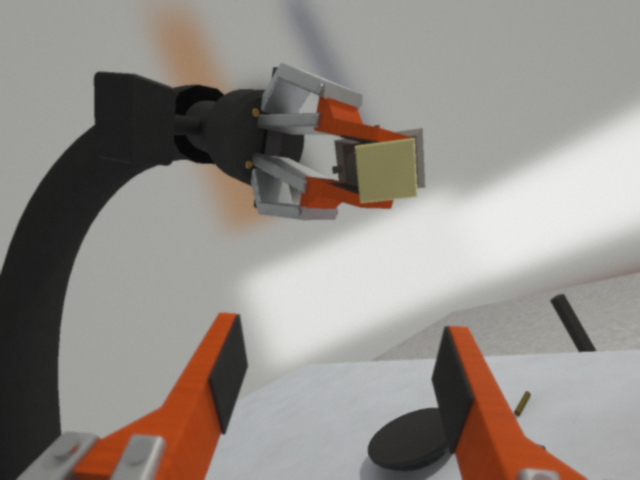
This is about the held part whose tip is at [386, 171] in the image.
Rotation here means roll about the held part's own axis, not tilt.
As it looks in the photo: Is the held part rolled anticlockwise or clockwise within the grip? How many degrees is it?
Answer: 19° anticlockwise
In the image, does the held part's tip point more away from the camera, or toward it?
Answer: Toward
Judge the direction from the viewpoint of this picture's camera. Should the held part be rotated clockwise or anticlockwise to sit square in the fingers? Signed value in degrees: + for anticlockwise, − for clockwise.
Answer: -19
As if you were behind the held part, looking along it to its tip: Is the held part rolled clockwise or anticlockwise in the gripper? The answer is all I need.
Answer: Clockwise
